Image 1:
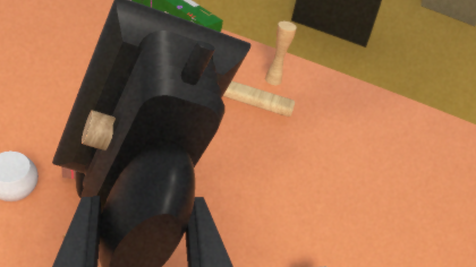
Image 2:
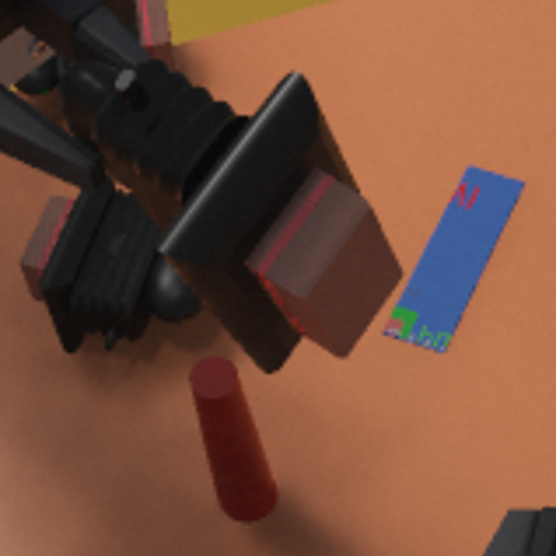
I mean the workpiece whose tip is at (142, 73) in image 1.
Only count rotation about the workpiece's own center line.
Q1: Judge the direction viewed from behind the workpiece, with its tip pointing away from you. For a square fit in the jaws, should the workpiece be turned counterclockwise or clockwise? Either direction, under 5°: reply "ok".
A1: Counterclockwise

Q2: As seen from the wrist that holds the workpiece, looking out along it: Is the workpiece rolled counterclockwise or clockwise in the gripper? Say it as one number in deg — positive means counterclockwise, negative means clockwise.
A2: -21

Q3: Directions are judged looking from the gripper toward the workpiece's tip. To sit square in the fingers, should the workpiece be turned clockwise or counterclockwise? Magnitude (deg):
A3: Counterclockwise, 21°
